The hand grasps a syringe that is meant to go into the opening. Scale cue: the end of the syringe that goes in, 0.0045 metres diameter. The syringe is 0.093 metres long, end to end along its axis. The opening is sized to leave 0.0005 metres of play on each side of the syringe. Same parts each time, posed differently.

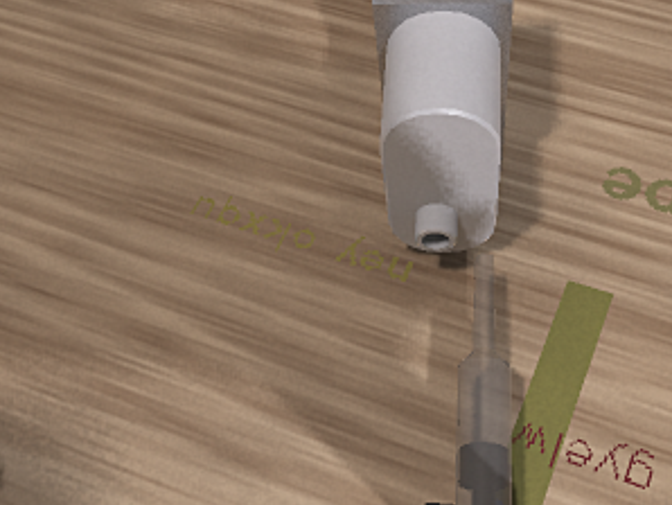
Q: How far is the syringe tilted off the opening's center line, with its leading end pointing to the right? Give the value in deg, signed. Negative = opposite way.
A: 0
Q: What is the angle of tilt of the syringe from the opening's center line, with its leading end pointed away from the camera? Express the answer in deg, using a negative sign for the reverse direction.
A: 0
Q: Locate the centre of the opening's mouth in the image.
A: [435, 241]

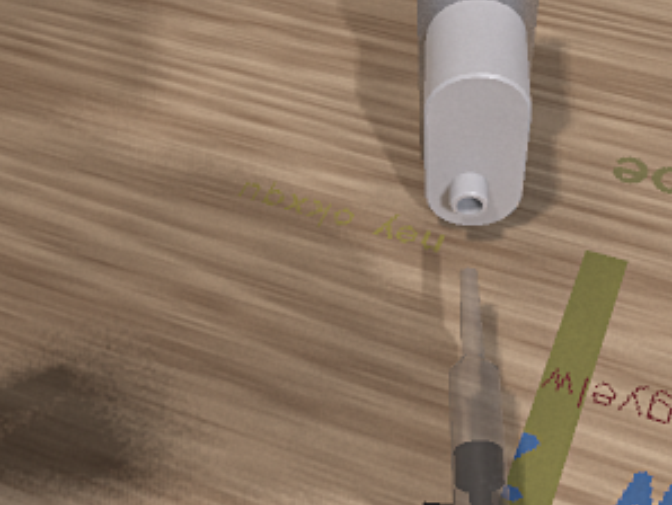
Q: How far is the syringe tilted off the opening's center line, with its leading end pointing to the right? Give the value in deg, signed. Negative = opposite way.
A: -2
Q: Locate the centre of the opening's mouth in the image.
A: [469, 206]

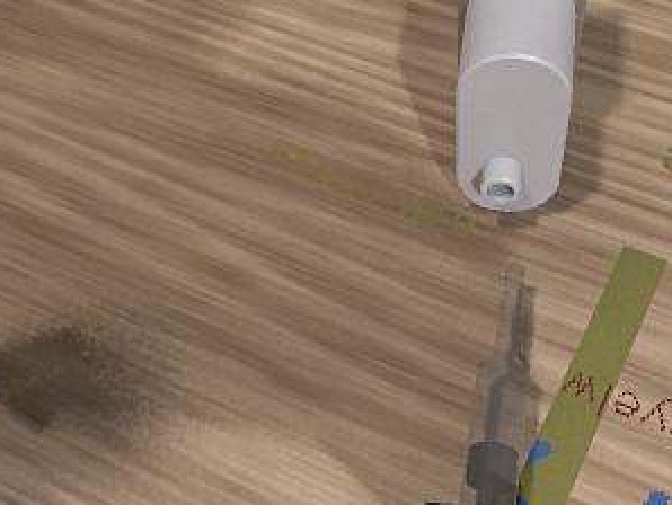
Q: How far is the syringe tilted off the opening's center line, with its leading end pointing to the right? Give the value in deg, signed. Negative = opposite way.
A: 2
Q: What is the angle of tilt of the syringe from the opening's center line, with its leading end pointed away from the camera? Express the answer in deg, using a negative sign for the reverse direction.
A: 0
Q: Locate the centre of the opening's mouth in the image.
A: [500, 192]

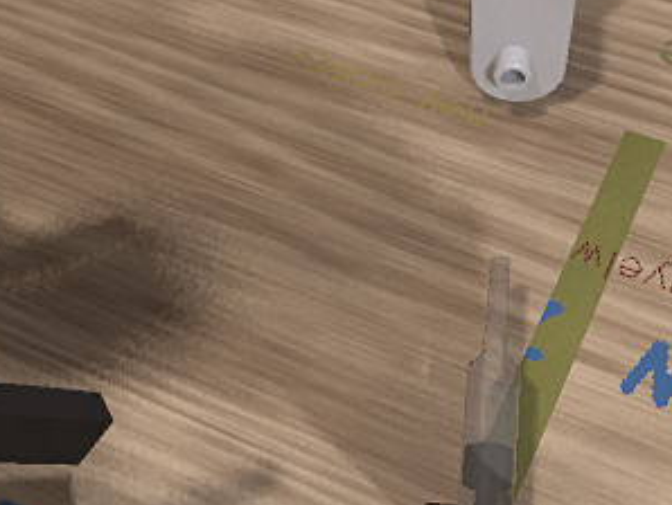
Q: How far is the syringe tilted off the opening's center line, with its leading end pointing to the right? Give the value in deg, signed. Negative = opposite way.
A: 0
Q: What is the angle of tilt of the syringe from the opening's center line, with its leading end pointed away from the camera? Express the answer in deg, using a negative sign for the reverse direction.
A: 0
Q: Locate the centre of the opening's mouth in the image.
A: [512, 79]

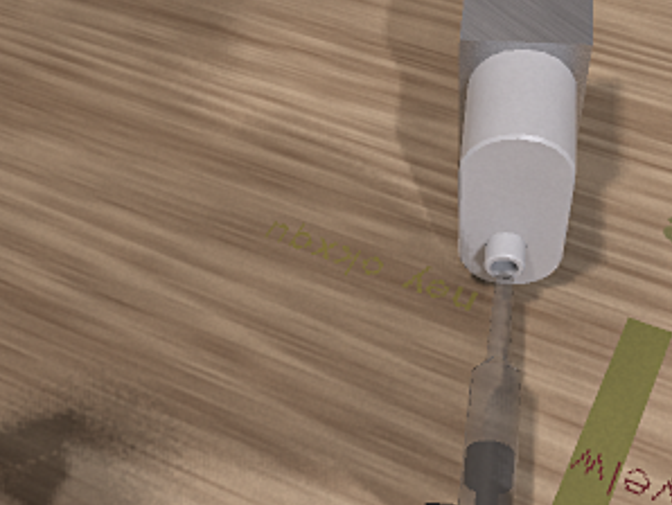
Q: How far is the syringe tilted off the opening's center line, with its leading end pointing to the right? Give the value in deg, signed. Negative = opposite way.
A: 1
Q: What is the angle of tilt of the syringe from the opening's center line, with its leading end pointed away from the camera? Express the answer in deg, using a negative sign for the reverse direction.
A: 2
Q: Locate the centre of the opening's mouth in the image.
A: [504, 268]

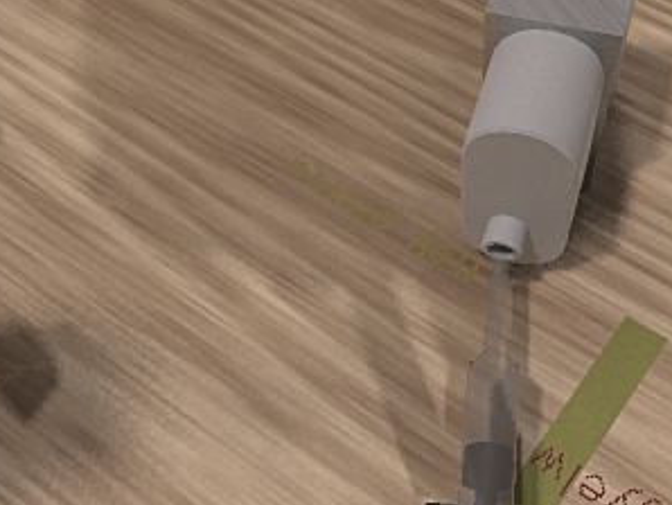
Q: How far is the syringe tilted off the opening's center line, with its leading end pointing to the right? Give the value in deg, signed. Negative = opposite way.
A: -11
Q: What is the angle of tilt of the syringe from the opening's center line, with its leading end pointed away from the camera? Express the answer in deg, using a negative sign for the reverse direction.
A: 4
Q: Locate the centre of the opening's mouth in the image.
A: [500, 251]
